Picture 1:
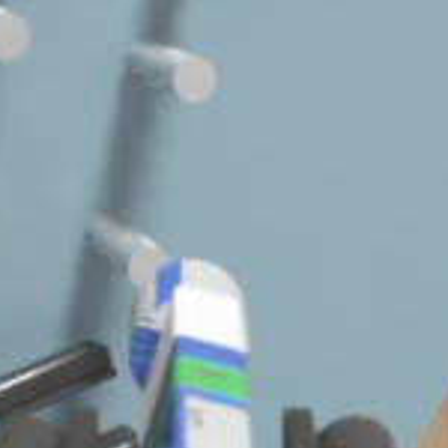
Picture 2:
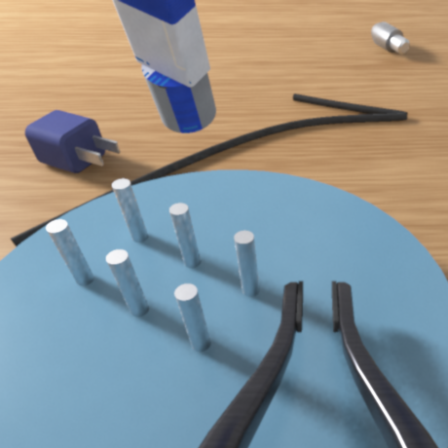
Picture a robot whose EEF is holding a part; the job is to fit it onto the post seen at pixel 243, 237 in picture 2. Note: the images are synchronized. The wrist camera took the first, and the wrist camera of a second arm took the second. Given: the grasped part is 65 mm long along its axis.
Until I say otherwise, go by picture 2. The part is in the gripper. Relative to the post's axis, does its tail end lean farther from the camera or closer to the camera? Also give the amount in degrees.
closer, 18°
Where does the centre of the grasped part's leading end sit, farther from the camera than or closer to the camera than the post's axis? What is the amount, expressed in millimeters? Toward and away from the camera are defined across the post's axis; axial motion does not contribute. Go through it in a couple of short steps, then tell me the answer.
Picture 2: leading end at [188, 113], post at [243, 237]
Picture 1: leading end at [188, 312], post at [149, 267]
Let g be the gap along the axis, d the offset away from picture 2's camera, and s the offset to the right in picture 2
s ≈ -8.5 mm
In picture 2 it looks 27.8 mm out along the axis: 0.76 g + 0.65 d + 0.03 s = 27.8
In picture 1 it looks 1.0 mm across the axis (down is positive): -0.95 d + 0.32 s = 1.0
Solving: g = 40.3 mm, d = -3.9 mm
So: closer, 3.9 mm
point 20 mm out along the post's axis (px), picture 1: [195, 306]
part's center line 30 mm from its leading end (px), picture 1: [190, 432]
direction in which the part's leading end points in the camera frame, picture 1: [0.00, -0.36, 0.93]
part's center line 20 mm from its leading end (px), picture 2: [161, 25]
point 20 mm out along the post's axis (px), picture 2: [236, 178]
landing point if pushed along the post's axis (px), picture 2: [216, 249]
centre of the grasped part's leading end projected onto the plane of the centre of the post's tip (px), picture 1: [93, 231]
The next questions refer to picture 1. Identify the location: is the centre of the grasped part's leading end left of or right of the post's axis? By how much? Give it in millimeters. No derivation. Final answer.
left, 7.5 mm
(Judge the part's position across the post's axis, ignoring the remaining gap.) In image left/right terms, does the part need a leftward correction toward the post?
No
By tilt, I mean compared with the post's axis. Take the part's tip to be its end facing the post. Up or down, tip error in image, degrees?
Up 5°
